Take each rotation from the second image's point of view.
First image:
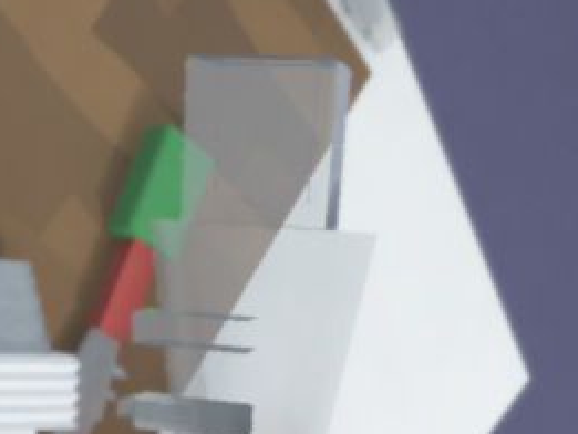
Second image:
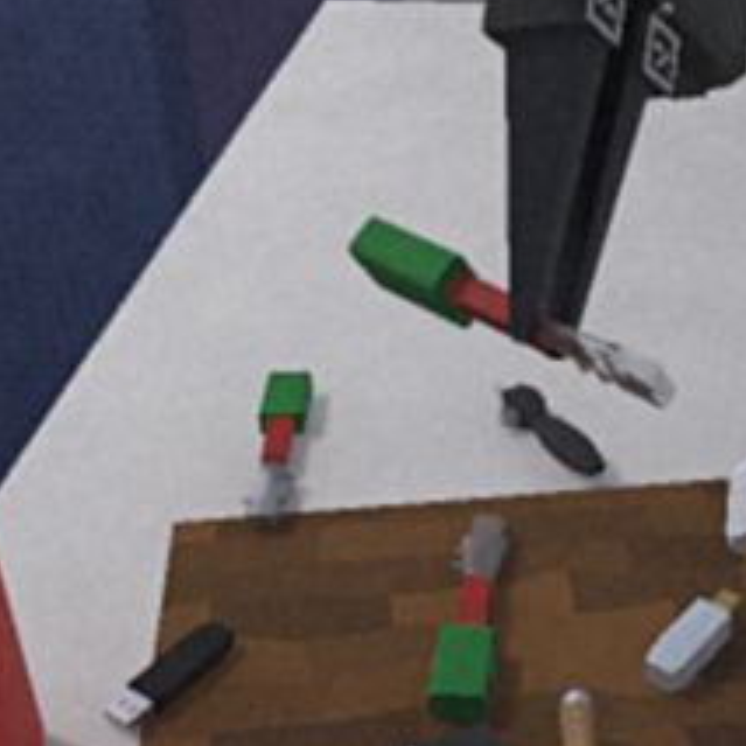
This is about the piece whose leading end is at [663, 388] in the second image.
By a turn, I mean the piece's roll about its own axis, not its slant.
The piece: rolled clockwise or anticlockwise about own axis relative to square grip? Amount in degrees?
clockwise, 16.6°
